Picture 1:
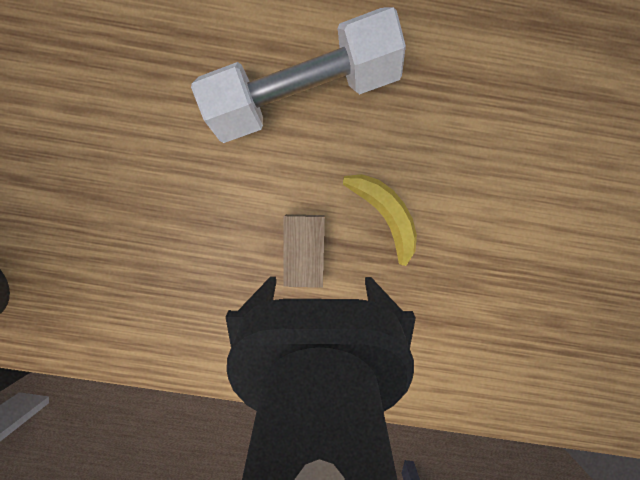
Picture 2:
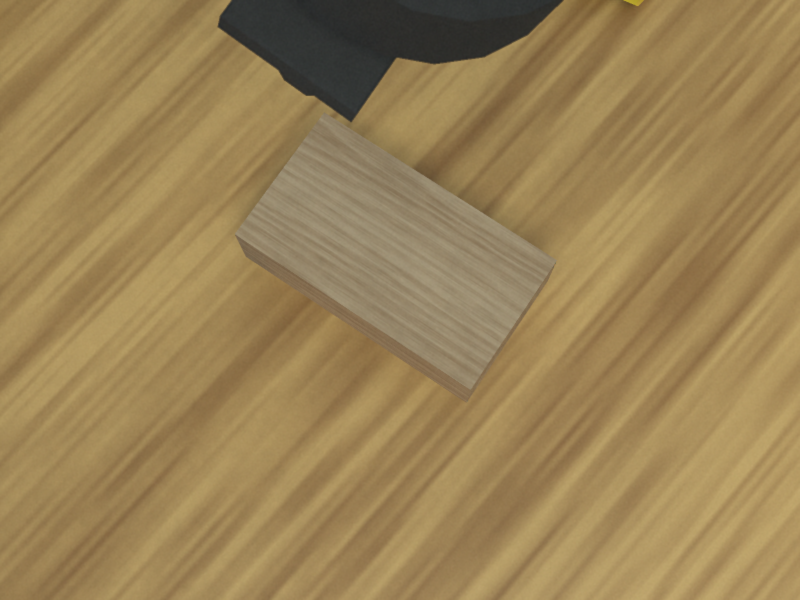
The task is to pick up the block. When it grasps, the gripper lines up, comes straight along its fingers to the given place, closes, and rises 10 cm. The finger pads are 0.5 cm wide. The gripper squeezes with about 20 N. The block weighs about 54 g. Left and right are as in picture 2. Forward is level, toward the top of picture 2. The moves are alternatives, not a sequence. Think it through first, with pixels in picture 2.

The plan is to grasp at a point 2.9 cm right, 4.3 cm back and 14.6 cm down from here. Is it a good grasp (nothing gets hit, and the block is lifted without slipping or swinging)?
Open fingertips: (443, 413) and (549, 248)
Their height above the table: 0.6 cm
Way in: clear.
The fingers overlap it by 1.9 cm from their tips.
Width at the pads: 4.5 cm
Once gripped, the pads press on it head-on.
Weight: about 54 g
Center of mass: (395, 258)
The pads can hold that.
Answer: Yes

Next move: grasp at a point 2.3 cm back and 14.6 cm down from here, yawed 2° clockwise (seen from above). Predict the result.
Open fingertips: (341, 345) and (455, 189)
Their height above the table: 0.6 cm
Way in: clear.
The fingers overlap it by 2.0 cm from their tips.
Width at the pads: 4.5 cm
Once gripped, the pads press on it head-on.
Weight: about 54 g
Center of mass: (395, 258)
The pads can hold that.
Answer: It's held firmly, and lifts cleanly.

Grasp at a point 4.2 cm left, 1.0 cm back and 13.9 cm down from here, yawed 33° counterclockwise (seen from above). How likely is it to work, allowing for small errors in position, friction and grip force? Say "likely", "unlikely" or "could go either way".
Open fingertips: (258, 315) and (264, 124)
Their height above the table: 1.3 cm
Way in: clear.
The fingers overlap it by 1.3 cm from their tips.
They meet a corner or a slope.
That's too steep for friction to hold.
Answer: unlikely
